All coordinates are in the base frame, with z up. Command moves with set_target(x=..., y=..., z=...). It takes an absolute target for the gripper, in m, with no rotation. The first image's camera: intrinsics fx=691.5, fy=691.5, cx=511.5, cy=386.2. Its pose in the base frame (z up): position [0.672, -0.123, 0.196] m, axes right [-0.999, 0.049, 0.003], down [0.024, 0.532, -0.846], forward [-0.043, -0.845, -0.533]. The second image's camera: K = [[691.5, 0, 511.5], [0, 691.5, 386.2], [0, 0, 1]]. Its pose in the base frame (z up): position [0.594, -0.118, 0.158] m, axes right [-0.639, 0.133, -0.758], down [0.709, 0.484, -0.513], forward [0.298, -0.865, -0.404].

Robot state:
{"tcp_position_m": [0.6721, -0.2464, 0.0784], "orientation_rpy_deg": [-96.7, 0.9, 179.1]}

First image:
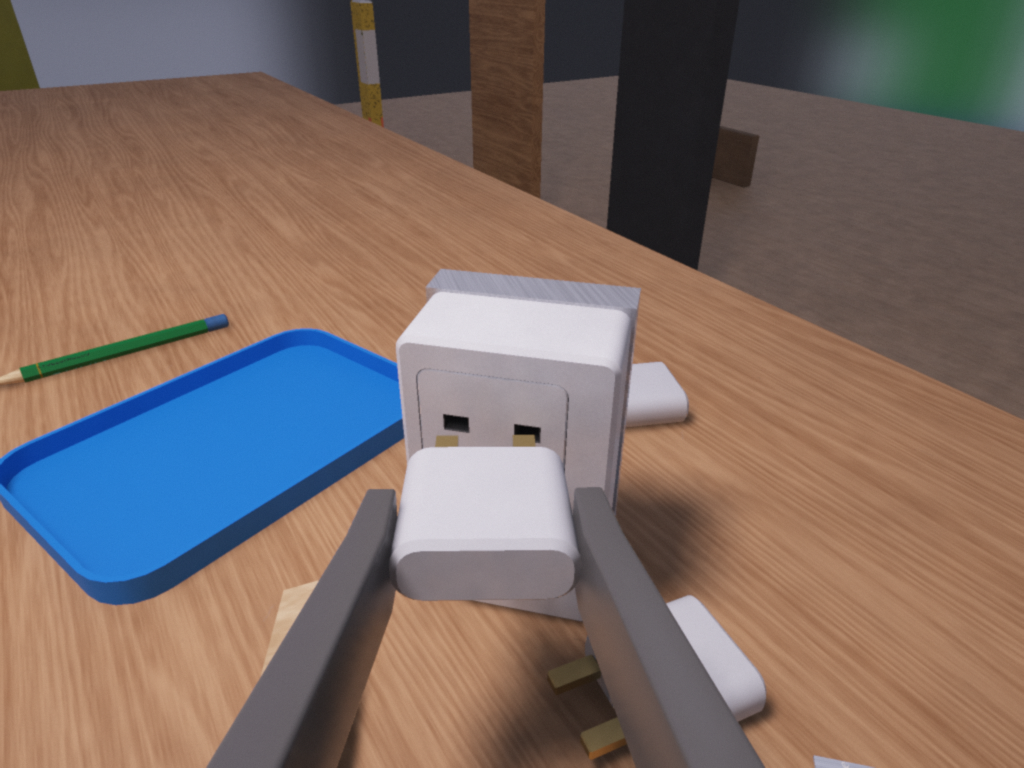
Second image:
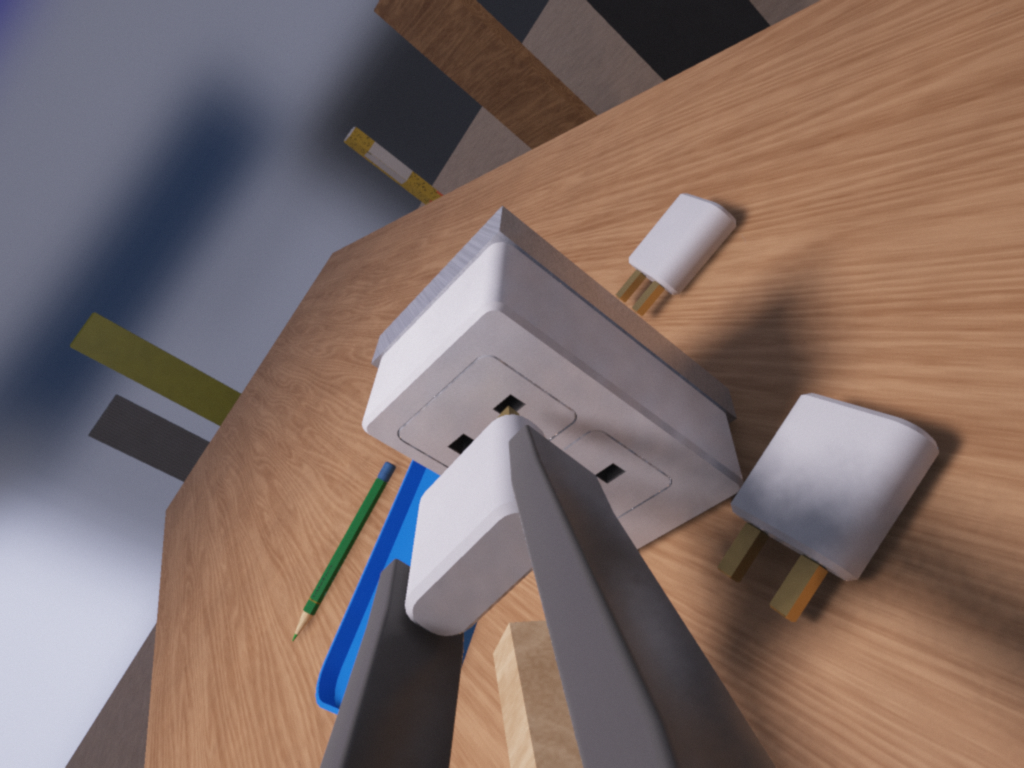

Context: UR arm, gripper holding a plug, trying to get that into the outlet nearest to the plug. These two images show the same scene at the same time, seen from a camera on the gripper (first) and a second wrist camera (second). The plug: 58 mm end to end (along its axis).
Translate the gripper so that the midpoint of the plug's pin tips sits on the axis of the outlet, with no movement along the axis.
set_target(x=0.6721, y=-0.2464, z=0.0779)
